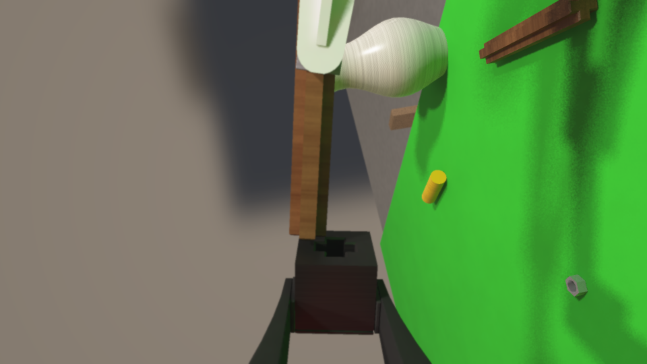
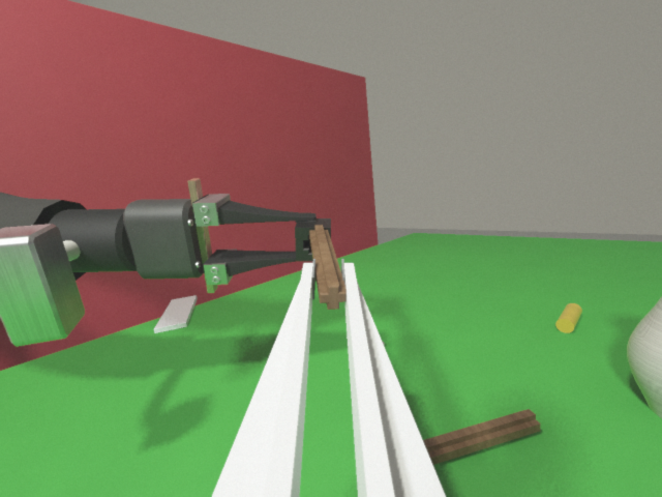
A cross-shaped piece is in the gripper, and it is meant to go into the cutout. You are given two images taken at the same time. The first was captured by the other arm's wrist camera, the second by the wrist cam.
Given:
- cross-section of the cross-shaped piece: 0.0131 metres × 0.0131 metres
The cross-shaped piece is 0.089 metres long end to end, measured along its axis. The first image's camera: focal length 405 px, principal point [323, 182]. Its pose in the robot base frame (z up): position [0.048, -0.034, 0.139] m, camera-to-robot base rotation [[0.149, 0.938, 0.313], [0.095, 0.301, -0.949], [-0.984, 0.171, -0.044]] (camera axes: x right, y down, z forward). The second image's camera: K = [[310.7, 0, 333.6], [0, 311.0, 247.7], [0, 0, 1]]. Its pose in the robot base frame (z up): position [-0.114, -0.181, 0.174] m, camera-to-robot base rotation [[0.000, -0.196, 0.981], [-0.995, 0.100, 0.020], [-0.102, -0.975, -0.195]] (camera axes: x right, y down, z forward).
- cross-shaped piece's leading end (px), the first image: [307, 234]
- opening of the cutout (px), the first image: [335, 246]
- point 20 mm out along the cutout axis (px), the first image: [337, 192]
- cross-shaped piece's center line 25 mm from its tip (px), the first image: [311, 165]
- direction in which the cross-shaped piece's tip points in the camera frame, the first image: [-0.05, 0.98, 0.20]
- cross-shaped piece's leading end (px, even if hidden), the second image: [318, 233]
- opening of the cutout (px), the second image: [313, 245]
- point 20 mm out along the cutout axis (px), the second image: [311, 255]
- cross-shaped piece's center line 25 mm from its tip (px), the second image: [321, 246]
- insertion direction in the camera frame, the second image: [-0.02, -0.36, 0.93]
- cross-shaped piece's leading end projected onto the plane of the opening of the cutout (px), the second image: [318, 232]
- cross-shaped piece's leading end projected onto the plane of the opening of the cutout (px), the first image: [307, 240]

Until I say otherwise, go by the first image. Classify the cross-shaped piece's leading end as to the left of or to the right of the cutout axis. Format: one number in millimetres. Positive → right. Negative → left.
-10

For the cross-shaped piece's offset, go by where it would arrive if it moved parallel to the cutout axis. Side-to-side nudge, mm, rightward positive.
10 mm

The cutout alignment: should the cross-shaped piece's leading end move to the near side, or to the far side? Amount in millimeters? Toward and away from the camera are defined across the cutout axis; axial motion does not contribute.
near side, 4 mm

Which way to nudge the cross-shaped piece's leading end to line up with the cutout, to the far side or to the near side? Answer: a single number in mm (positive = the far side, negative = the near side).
-4

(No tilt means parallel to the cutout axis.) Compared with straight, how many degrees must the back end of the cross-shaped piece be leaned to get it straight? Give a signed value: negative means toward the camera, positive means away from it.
-6°

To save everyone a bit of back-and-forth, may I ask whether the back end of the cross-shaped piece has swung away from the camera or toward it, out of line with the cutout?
Away

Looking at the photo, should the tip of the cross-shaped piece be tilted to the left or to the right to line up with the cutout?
To the right.

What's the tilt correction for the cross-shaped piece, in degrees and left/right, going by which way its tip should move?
2° right

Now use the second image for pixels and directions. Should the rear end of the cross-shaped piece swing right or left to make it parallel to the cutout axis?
left

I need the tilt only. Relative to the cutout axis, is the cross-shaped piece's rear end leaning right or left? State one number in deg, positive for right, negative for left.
6

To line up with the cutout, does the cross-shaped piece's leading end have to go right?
no

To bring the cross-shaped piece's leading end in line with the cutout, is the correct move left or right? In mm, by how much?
left, 3 mm
